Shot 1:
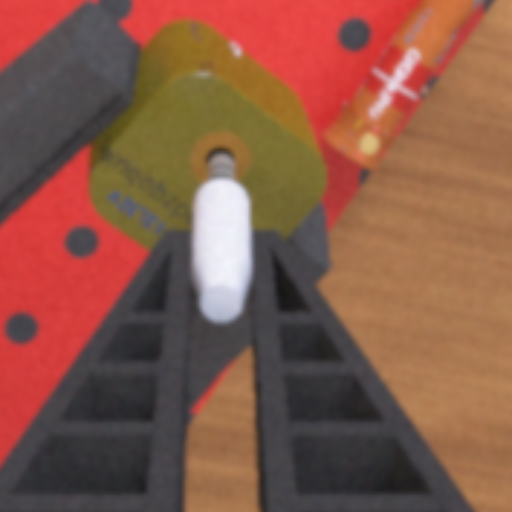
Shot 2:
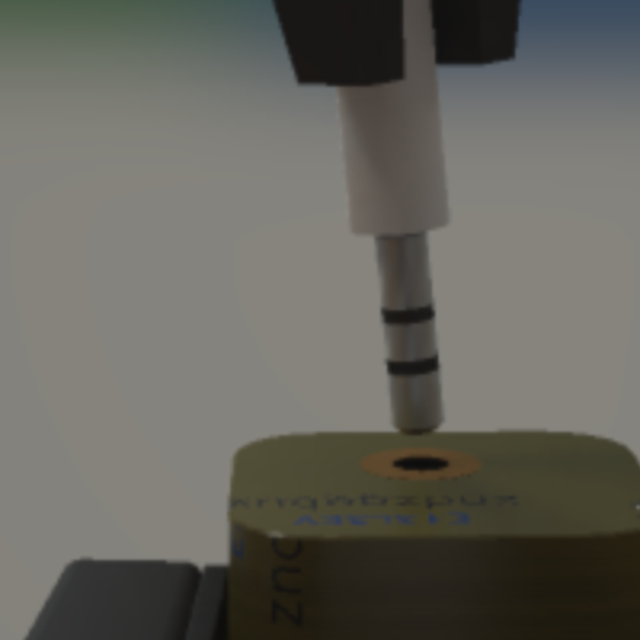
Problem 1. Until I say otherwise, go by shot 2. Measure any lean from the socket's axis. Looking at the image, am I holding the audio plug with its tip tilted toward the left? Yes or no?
No
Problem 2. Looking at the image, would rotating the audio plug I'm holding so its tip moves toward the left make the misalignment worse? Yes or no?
No
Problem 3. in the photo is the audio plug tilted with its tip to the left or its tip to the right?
right
